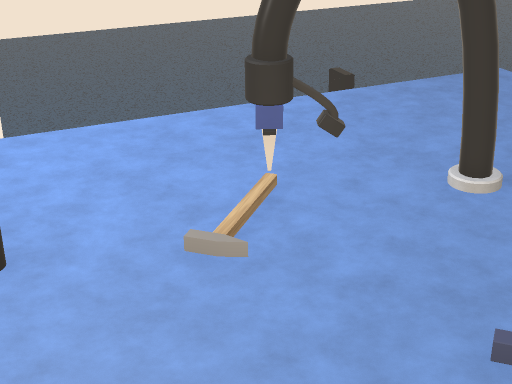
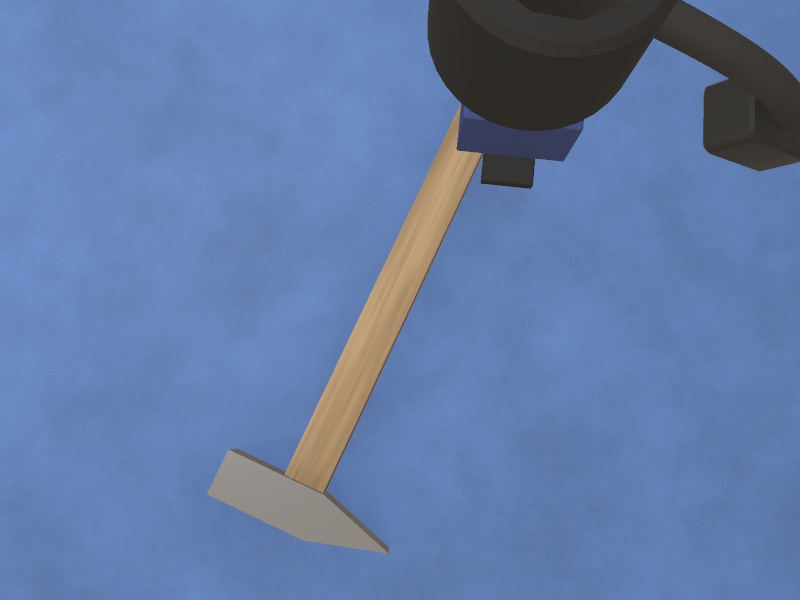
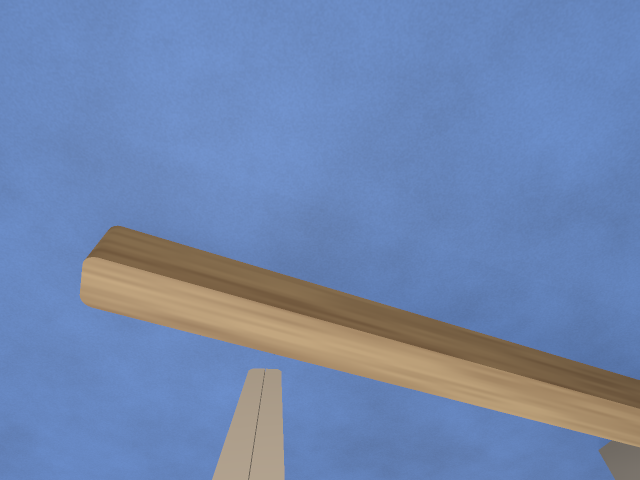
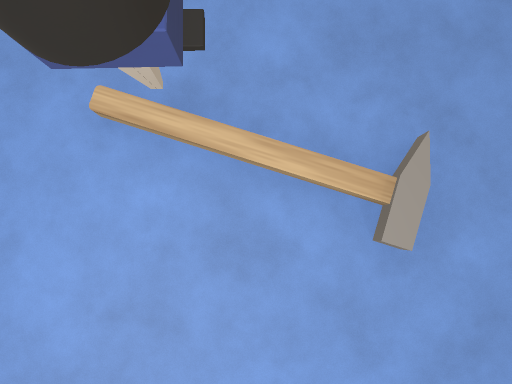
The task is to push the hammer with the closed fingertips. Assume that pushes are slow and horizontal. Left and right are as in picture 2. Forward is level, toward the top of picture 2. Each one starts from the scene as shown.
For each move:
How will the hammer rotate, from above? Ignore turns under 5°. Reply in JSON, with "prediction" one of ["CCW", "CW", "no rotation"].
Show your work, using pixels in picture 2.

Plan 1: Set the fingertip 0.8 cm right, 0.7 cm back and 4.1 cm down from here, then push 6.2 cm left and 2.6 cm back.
Center of mass: (307, 465)
Path: (501, 179) to (385, 226)
Looking along the push, its line passes 10.0 cm right of the center of mass.
Pushing on the right turns it counterclockwise.
Answer: {"prediction": "CCW"}

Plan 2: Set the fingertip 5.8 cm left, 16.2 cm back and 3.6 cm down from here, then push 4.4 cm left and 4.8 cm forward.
Center of mass: (307, 465)
Path: (376, 474) to (290, 378)
Looking along the push, its line passes 2.3 cm right of the center of mass.
Pushing on the right turns it counterclockwise.
Answer: {"prediction": "CCW"}

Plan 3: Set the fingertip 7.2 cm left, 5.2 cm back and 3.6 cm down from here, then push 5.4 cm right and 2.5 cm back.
Center of mass: (307, 465)
Path: (350, 261) to (454, 309)
Looking along the push, its line passes 10.4 cm left of the center of mass.
Pushing on the left turns it clockwise.
Answer: {"prediction": "CW"}
